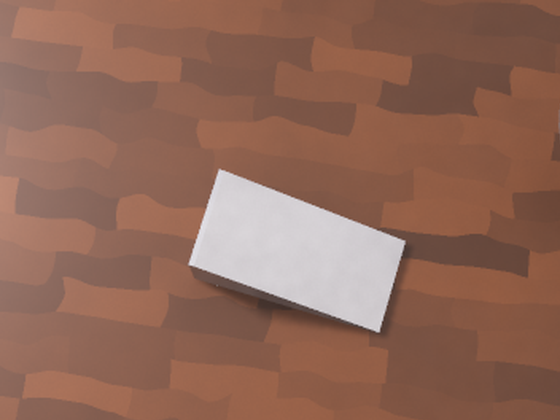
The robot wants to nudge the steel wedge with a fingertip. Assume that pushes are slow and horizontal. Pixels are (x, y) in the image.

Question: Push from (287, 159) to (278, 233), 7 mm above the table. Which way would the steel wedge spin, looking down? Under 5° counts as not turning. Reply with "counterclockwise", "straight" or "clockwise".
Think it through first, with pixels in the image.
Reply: In the image, it goes mostly down.
The center of mass is at (275, 248).
The push's line passes through the center of mass.
Pushing down, through the center of mass, slides it with almost no turn.
Answer: straight
